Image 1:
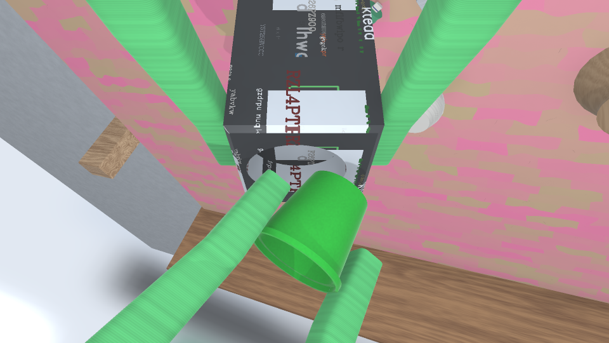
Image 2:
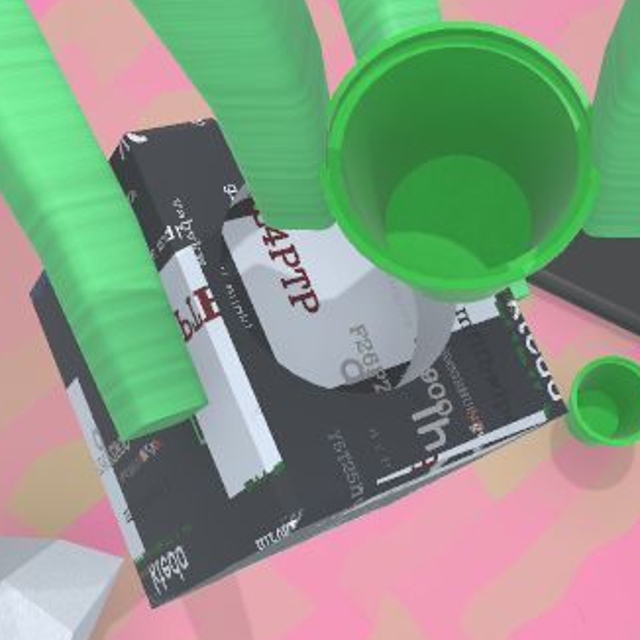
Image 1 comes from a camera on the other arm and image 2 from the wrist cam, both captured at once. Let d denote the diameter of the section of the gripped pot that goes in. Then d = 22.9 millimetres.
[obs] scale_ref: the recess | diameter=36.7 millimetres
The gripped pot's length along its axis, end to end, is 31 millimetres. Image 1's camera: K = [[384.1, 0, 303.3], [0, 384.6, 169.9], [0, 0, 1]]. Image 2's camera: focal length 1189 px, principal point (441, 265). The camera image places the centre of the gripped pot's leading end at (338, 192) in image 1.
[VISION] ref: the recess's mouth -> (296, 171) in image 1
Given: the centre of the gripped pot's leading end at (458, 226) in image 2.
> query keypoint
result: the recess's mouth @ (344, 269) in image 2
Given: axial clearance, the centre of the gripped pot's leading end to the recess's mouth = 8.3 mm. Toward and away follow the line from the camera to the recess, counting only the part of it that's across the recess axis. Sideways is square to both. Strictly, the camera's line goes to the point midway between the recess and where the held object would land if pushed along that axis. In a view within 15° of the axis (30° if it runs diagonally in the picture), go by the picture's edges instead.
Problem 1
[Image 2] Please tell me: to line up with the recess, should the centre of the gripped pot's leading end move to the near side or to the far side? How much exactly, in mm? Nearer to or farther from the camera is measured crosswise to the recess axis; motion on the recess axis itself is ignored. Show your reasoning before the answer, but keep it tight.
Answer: Image 2: leading end at (458, 226), recess at (344, 269)
Image 1: leading end at (338, 192), recess at (296, 171)
Let g be the gap along the axis, d the offset away from image 2's camera, and s the offset downward in image 2
s ≈ 5.9 mm
In image 2 it looks 16.1 mm out along the axis: 0.58 g + 0.82 d - 0.02 s = 16.1
In image 1 it looks 7.5 mm out along the axis: 0.88 g - 0.17 d + 0.43 s = 7.5
Solving: g = 8.3 mm, d = 13.9 mm
=> Near side, 13.9 mm

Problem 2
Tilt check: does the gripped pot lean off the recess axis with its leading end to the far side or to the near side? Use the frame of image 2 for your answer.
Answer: Far side

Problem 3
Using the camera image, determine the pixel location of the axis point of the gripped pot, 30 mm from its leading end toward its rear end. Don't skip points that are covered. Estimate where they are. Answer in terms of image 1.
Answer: (294, 261)

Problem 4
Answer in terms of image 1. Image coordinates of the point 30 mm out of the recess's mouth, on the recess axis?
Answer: (295, 251)

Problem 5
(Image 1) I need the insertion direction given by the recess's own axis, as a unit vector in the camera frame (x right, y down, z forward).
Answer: [0.00, -0.88, 0.47]

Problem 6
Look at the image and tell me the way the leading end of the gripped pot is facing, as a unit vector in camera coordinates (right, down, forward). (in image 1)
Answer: [0.53, -0.73, 0.44]

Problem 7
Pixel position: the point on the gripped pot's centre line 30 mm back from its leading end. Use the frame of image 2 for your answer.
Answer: (459, 152)

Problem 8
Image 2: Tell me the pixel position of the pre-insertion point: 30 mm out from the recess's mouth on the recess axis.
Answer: (450, 172)

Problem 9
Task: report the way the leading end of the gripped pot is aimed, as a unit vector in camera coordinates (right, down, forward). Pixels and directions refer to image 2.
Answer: [0.01, 0.26, 0.97]

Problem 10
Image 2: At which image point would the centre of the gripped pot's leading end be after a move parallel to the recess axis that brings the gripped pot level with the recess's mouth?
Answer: (430, 249)

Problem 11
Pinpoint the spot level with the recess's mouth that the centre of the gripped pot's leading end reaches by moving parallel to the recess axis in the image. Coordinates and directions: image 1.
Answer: (337, 171)

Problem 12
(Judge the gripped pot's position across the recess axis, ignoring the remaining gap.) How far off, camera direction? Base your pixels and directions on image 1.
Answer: 1.3 mm too far from the camera.

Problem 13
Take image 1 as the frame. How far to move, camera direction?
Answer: 1.3 mm toward the camera.

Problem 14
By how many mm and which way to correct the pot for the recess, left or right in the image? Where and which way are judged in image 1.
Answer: 15.2 mm left

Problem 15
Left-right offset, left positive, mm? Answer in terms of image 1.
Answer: -15.2 mm
